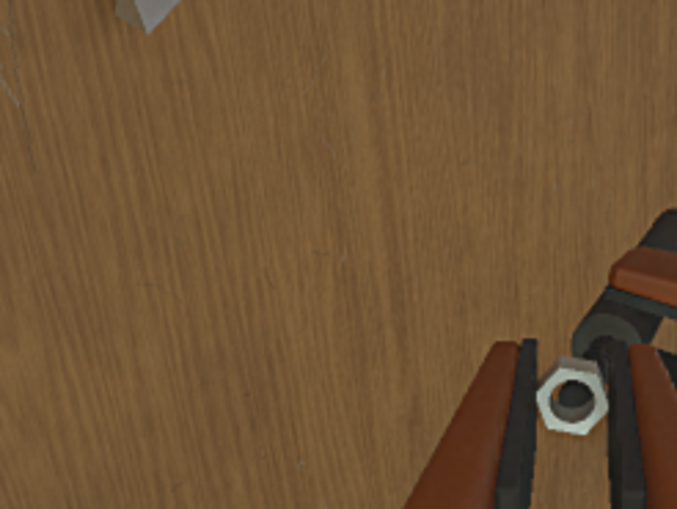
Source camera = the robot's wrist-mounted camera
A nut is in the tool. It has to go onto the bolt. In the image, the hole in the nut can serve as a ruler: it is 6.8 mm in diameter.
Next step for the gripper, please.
Tilt the nut's back end 14° to the left, pivoting on its leading end. Move the nut 3.0 mm toward the bottom of the picture. Then guide it straight on.
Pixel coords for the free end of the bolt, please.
(574, 401)
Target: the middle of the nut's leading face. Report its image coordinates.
(572, 387)
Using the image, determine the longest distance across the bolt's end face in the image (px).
38
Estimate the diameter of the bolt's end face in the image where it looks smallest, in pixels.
33
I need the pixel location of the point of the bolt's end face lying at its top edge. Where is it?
(574, 383)
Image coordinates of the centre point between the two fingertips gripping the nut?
(572, 391)
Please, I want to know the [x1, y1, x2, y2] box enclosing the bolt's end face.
[556, 383, 592, 418]
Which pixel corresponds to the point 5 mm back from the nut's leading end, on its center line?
(572, 401)
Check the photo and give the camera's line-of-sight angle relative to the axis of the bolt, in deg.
29
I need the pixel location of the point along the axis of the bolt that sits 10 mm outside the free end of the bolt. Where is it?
(556, 430)
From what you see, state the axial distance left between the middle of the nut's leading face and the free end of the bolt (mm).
1.7
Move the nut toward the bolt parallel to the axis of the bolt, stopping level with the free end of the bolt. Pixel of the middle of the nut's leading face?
(575, 382)
